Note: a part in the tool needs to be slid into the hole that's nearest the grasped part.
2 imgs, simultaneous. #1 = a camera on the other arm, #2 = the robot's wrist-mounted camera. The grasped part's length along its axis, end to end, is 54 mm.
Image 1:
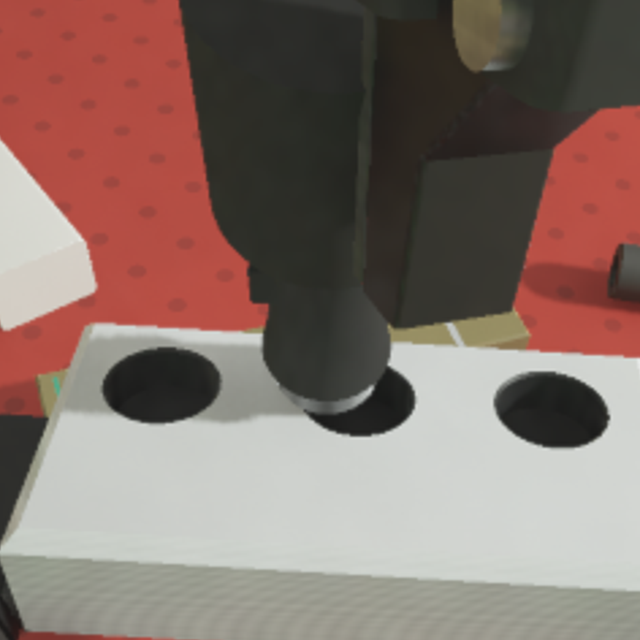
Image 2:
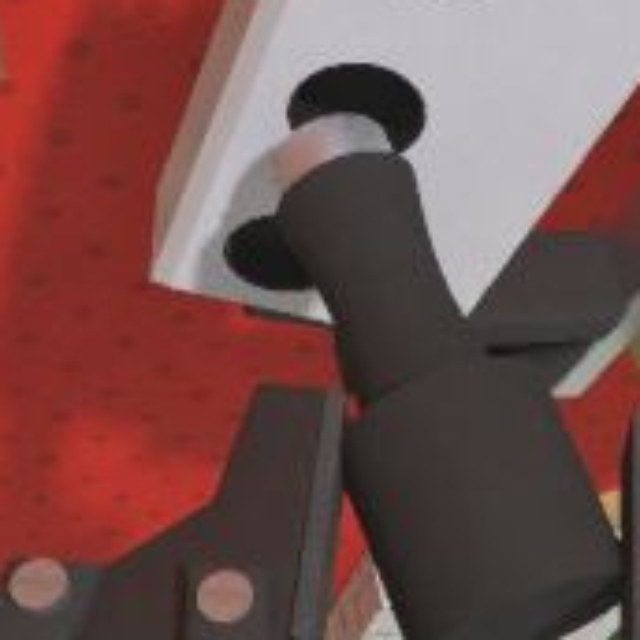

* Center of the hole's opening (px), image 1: [357, 396]
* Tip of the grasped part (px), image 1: [326, 370]
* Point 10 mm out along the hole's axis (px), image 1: [361, 330]
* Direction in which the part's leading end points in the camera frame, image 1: [-0.06, 0.38, 0.92]
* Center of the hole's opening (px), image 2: [357, 115]
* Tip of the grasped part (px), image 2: [326, 153]
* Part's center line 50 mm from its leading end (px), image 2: [510, 587]
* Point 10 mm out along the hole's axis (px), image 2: [358, 191]
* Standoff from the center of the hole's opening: 0.0022 m
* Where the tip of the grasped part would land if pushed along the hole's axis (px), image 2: [326, 137]
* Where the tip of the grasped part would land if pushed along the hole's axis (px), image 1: [325, 384]

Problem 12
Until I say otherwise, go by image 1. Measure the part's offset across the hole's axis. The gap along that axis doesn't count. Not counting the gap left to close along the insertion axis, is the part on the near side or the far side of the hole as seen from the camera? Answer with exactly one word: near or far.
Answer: far

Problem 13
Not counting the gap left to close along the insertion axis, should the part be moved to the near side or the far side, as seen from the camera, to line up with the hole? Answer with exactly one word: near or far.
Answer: near

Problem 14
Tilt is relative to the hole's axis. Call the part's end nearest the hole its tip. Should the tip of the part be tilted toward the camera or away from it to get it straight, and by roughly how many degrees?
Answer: Toward the camera, 20°

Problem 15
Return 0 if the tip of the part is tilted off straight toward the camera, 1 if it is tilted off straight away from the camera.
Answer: 1
